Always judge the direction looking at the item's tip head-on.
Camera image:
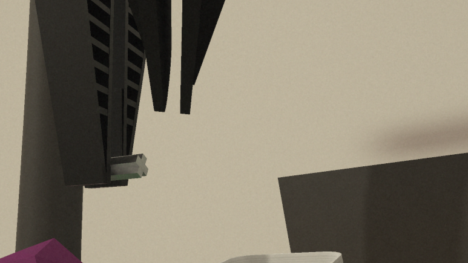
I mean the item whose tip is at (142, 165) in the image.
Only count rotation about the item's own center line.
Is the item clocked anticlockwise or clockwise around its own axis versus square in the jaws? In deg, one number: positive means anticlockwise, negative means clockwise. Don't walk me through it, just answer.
-31
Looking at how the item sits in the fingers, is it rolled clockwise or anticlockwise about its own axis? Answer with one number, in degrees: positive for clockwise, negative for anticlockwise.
31
